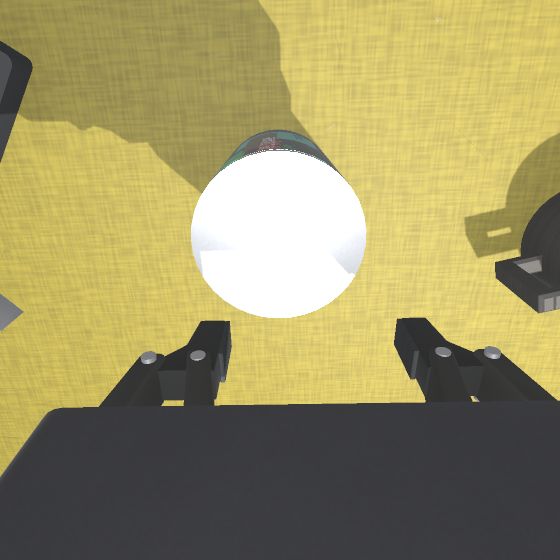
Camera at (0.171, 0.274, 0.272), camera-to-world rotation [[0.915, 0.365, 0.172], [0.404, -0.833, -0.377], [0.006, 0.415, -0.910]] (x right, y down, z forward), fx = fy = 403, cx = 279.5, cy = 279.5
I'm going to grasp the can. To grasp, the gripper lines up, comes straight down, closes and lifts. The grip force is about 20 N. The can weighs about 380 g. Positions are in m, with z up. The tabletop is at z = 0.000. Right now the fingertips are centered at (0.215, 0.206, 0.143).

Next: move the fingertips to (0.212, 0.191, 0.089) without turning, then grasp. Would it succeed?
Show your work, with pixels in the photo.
Open fingertips: (226, 297) and (346, 296)
Their height above the table: 0.089 m
Way in: clear.
The fingers overlap it by 0.021 m from their tips.
They meet a corner or a slope.
That's too steep for friction to hold.
Answer: No.

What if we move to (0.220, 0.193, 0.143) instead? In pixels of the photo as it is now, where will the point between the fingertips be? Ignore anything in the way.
(309, 363)

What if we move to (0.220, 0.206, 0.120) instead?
(319, 307)

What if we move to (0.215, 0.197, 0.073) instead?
(295, 275)

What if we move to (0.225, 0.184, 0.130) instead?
(308, 363)
